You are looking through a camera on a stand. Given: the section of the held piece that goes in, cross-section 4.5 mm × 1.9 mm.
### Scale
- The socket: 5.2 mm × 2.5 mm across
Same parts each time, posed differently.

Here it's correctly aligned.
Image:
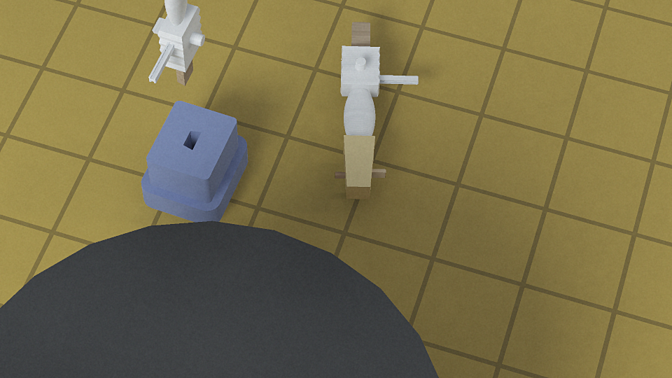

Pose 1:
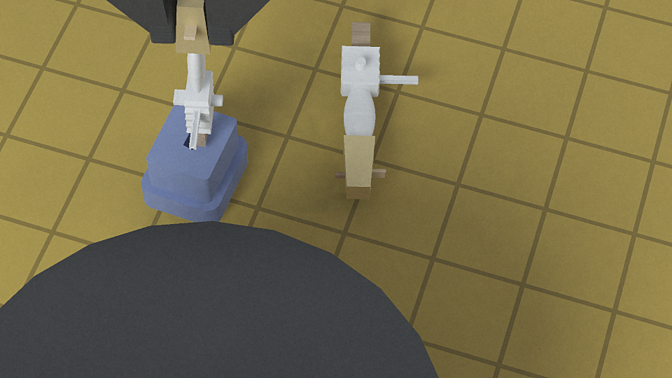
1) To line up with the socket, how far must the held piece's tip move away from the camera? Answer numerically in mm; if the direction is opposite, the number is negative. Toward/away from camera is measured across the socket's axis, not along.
1.1
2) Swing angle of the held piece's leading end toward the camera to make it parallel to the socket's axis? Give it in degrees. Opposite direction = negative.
-1
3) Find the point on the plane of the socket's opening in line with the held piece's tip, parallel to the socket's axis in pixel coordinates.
(202, 142)
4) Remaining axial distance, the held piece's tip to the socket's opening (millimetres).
1.0 mm

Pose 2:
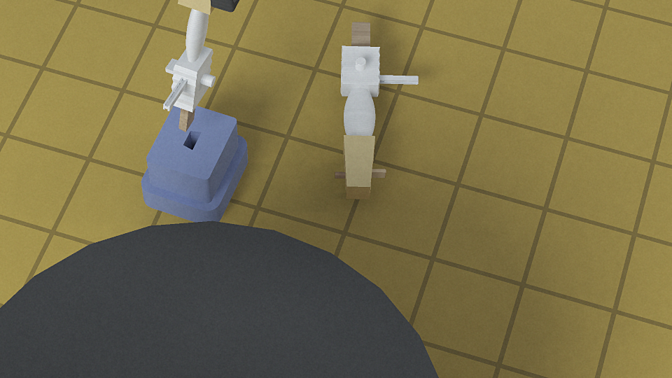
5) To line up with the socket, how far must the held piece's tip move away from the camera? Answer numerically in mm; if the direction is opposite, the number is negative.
1.7
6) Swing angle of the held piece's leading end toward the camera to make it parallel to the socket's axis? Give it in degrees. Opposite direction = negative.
-11
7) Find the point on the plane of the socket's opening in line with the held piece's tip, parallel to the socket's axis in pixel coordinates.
(188, 146)
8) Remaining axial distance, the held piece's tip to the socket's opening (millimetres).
8.1 mm

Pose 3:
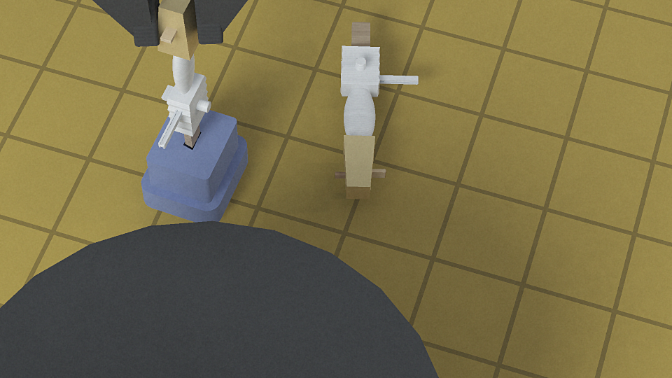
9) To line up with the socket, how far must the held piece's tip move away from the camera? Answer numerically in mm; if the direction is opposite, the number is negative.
0.2
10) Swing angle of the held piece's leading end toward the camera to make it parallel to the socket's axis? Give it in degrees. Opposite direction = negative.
0
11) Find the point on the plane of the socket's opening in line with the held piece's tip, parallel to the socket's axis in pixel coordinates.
(192, 140)
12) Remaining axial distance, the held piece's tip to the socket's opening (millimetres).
0.2 mm

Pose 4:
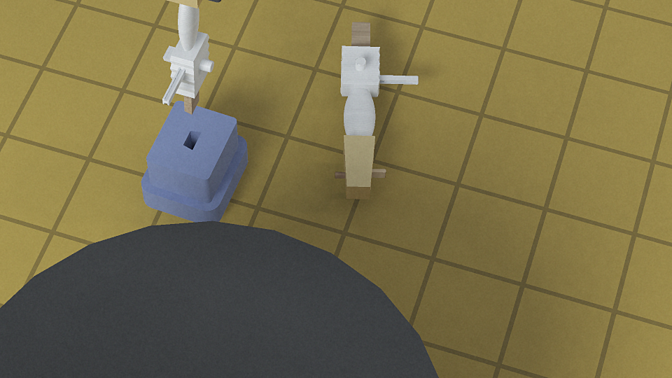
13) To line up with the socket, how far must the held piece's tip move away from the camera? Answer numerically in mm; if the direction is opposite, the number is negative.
-1.1
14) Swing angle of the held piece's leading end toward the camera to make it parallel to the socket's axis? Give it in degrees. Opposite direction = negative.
-5
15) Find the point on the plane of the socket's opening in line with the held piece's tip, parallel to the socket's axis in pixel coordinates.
(194, 135)
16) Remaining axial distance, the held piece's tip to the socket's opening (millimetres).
10.7 mm

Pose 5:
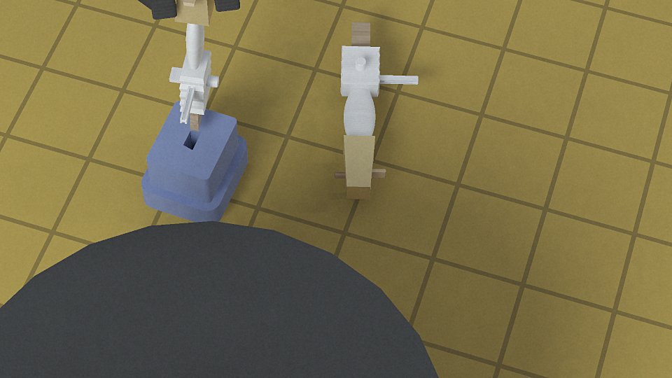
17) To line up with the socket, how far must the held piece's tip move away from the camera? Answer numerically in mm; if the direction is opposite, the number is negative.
-2.1
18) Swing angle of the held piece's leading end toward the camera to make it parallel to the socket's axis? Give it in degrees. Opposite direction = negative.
-6
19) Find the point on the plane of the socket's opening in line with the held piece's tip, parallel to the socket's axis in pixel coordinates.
(196, 131)
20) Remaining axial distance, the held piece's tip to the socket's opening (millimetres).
2.5 mm

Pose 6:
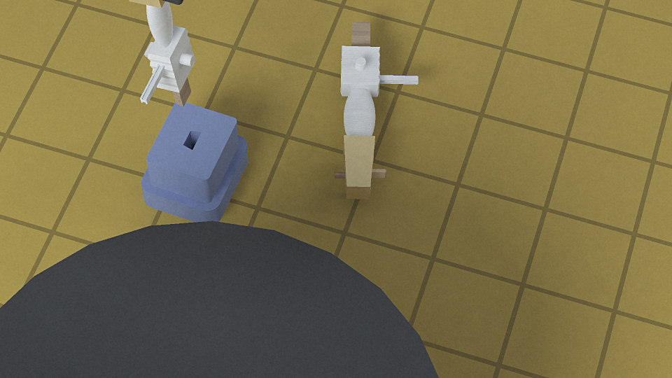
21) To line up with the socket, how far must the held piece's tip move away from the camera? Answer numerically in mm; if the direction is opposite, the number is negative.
-3.3
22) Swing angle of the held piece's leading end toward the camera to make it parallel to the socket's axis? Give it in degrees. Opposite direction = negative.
-3
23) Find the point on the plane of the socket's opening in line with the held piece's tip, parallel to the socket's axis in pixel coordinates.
(186, 127)
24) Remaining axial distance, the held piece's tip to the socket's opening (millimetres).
11.0 mm
